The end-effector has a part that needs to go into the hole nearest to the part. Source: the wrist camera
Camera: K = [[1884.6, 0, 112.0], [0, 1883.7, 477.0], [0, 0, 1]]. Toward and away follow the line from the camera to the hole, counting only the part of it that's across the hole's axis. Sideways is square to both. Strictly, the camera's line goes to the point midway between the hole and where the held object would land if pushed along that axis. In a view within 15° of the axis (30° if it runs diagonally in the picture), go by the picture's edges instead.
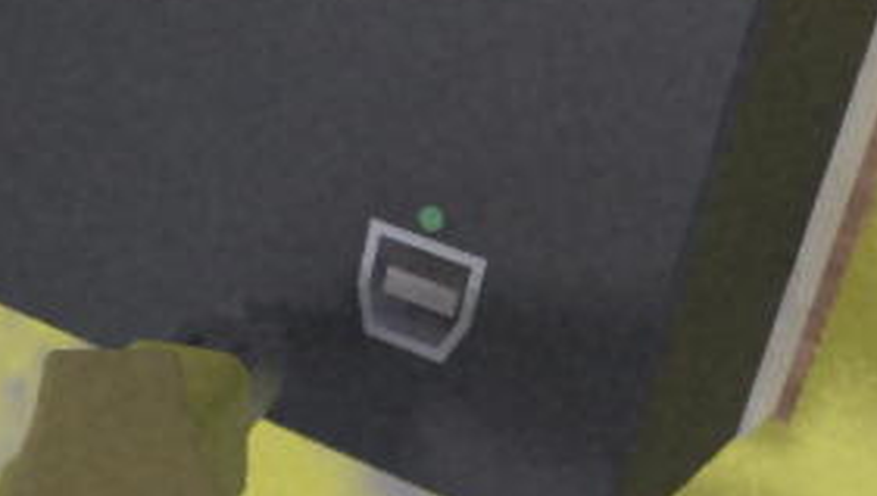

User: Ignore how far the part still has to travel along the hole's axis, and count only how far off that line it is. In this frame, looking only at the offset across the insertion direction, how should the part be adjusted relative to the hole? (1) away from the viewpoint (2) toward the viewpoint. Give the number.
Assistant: 2

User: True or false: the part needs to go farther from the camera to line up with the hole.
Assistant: False

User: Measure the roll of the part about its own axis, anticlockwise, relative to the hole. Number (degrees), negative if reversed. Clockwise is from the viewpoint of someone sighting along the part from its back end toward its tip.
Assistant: 8

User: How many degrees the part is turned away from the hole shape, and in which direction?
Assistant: 8° counterclockwise

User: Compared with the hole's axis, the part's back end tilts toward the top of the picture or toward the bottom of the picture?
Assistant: down

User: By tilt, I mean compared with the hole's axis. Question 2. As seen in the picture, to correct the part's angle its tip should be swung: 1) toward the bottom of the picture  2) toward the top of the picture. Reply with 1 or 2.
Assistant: 1

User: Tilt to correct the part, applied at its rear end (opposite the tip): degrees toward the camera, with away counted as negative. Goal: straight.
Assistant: -7°

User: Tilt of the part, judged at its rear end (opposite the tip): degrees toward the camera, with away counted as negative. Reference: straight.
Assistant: 7°

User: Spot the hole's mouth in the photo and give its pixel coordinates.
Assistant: x=415, y=294

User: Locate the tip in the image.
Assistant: x=242, y=358

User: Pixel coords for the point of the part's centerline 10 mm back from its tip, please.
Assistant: x=197, y=408

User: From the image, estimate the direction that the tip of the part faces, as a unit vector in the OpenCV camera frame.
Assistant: [0.41, -0.44, 0.80]

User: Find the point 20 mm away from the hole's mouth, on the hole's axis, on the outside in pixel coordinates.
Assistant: x=289, y=364

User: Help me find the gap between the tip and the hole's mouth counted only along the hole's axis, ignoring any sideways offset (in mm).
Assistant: 6.1

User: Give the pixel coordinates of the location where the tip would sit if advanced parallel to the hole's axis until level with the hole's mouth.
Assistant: x=280, y=338

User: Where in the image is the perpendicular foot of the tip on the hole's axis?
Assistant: x=379, y=314
